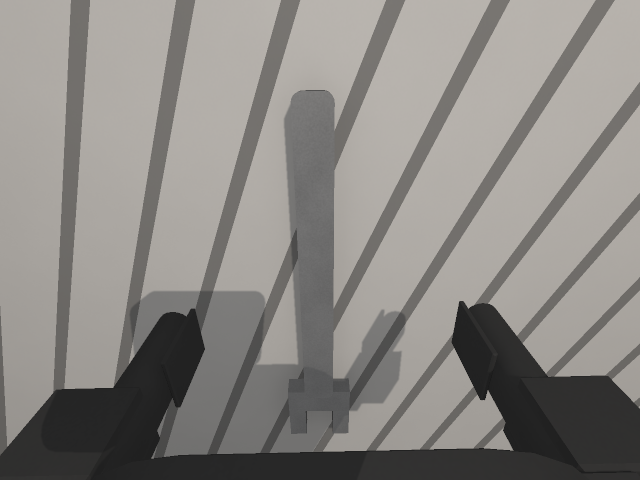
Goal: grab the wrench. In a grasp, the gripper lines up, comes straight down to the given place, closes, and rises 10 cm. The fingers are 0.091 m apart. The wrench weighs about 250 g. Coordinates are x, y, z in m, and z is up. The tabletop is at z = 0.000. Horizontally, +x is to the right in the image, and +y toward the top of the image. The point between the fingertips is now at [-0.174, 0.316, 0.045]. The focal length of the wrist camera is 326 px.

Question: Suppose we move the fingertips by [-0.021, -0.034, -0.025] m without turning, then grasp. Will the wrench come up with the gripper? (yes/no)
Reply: no
